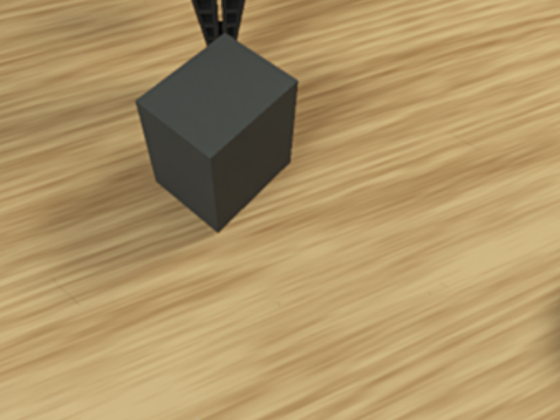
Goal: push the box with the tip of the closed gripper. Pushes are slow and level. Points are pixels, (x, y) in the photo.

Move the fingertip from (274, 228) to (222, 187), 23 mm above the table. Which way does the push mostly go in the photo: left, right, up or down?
left

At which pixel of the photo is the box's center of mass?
(221, 134)

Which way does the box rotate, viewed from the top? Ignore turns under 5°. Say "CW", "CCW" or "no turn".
CW
